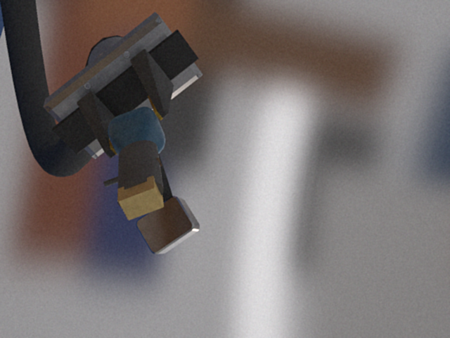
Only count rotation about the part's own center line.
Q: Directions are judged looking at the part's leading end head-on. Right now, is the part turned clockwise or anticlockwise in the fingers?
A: Clockwise
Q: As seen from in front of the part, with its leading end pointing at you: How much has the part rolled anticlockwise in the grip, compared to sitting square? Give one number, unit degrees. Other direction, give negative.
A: -16
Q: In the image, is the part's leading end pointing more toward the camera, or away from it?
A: Toward
